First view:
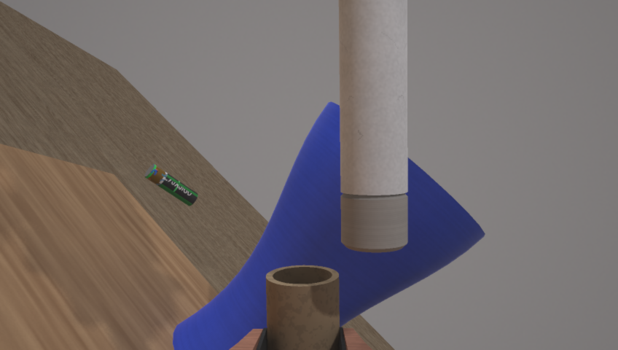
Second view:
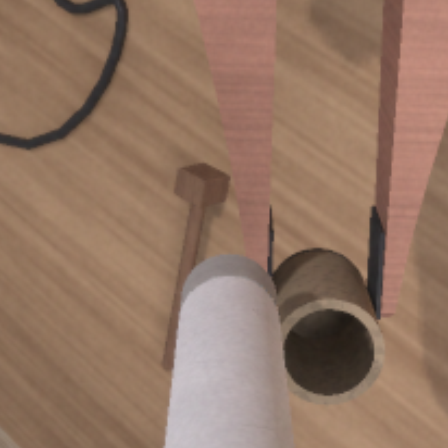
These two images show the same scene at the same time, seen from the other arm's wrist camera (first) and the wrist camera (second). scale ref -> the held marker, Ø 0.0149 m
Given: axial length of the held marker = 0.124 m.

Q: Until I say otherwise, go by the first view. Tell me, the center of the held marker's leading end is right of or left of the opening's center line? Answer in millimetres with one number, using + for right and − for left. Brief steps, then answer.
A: Leading end at (374, 245), opening at (302, 274)
Gap along the axis ≈ 10.4 mm
Pushed straight in, it lands at (374, 290)
Its miss has a component of 71.5 px right
Scale that way ≈ 4.11 px/mm
Offset = 71.5 / 4.11 = 17.4 mm
So: 17.4
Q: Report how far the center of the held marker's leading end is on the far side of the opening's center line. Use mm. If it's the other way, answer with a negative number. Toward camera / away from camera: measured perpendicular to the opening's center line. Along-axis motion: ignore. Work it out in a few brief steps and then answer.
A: The first view: leading end at (374, 245), opening at (302, 274)
The second view: leading end at (229, 297), opening at (328, 352)
Let g be the gap along the axis, d the offset away from the first view's camera, and s the offset to the right in the first view
s ≈ 17.4 mm
In the first view it looks 6.2 mm out along the axis: 0.96 g + 0.28 d - 0.02 s = 6.2
In the second view it looks -11.5 mm out along the axis: 0.37 g + 0.9 d - 0.25 s = -11.5
Solving: g = 10.4 mm, d = -12.2 mm
So: -12.2
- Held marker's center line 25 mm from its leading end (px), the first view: (373, 135)
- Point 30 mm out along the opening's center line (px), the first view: (300, 158)
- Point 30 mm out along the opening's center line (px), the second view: (344, 428)
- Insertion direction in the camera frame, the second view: [-0.01, -0.23, 0.97]
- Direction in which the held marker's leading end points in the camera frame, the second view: [-0.01, -0.23, 0.97]
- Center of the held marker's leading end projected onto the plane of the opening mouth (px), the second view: (229, 277)
